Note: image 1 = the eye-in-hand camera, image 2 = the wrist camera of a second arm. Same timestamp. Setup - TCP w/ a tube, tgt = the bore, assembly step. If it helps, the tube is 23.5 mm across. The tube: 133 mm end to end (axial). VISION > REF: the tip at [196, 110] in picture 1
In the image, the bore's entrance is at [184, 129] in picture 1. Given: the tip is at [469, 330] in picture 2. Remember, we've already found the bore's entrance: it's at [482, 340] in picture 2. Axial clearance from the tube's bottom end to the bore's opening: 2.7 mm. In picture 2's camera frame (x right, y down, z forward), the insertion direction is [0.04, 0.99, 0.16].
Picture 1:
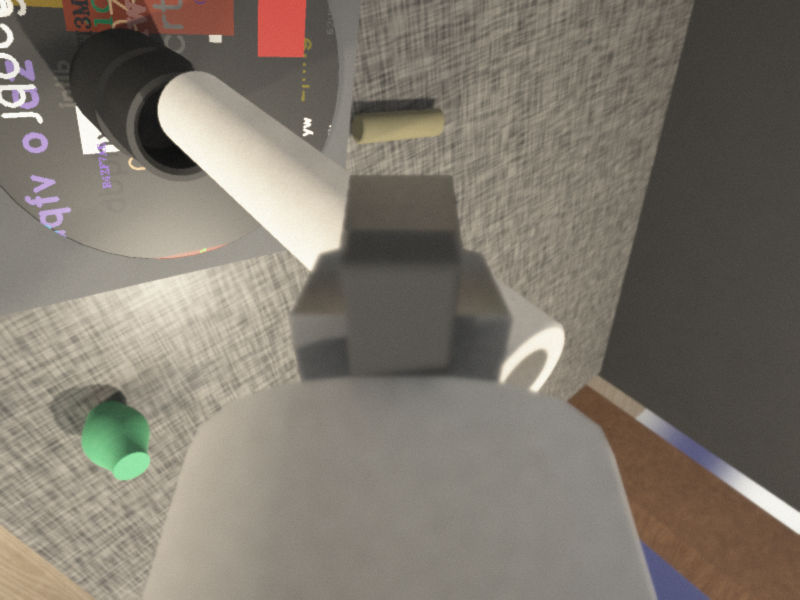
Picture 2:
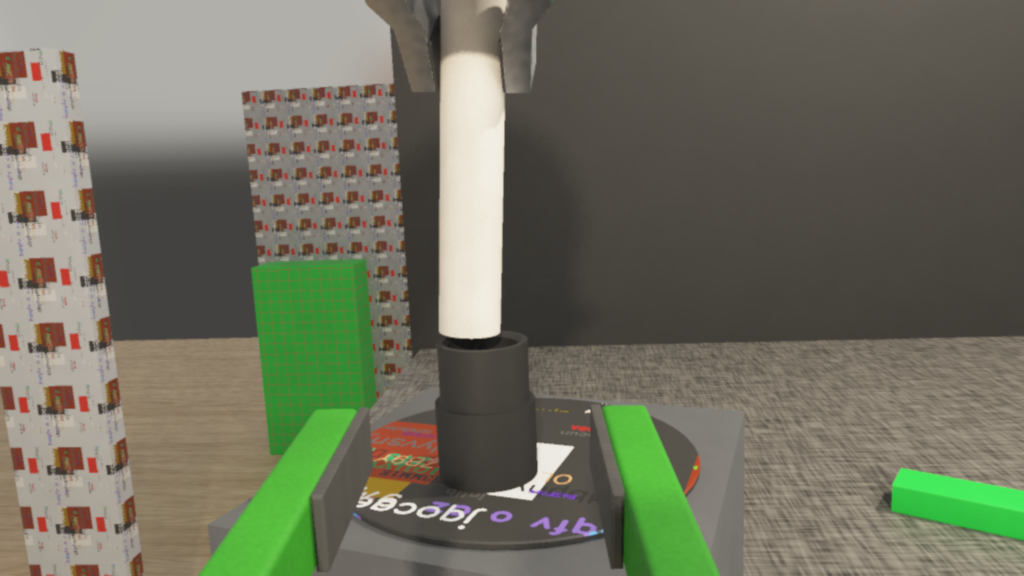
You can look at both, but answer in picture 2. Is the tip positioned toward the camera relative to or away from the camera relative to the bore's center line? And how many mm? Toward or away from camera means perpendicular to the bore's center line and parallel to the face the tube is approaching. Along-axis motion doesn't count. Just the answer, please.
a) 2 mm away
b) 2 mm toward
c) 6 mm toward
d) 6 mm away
d
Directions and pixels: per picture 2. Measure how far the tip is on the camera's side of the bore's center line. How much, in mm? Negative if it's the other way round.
-6
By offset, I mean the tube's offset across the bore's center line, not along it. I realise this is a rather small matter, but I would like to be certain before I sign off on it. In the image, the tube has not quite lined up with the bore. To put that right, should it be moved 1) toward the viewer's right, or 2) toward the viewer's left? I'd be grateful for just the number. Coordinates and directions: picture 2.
1
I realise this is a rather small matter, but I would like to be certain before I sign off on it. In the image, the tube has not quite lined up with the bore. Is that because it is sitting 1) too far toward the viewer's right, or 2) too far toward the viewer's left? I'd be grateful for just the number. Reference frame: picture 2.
2
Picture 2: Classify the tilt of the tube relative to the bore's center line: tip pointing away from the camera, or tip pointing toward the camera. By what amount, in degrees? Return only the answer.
away, 1°
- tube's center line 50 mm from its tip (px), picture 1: [280, 179]
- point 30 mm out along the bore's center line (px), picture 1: [227, 162]
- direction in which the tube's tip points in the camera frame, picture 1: [-0.63, -0.54, 0.55]
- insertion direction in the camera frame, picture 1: [-0.63, -0.49, 0.60]
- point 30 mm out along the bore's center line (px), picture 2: [478, 261]
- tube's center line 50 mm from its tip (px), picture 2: [471, 200]
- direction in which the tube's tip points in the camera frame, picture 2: [-0.02, 0.99, 0.17]
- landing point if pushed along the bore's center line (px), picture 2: [470, 337]
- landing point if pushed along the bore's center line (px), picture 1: [192, 107]
